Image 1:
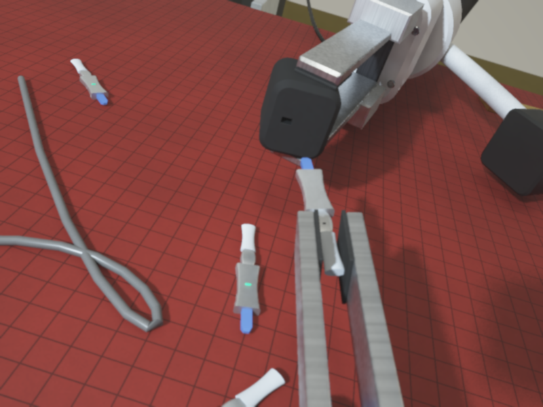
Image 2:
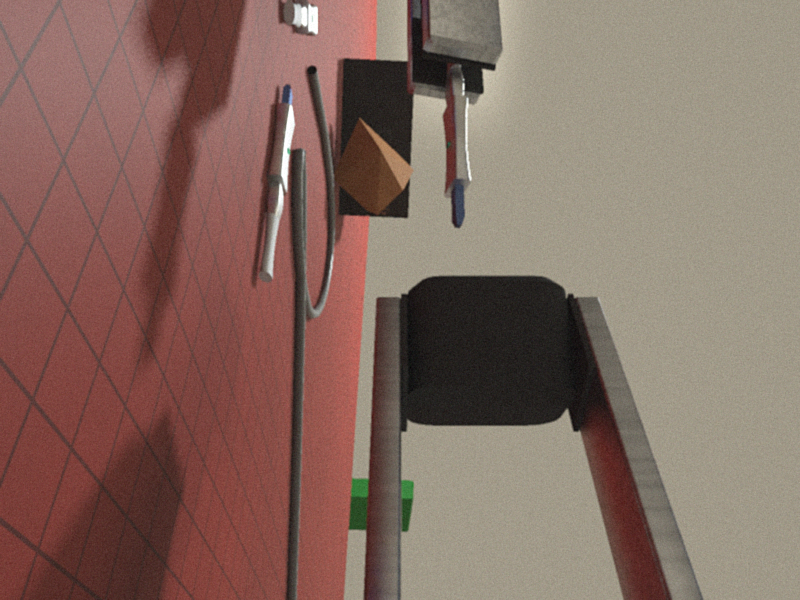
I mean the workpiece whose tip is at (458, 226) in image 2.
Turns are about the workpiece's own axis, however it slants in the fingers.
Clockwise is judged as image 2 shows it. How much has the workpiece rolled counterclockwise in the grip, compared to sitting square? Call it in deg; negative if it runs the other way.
3
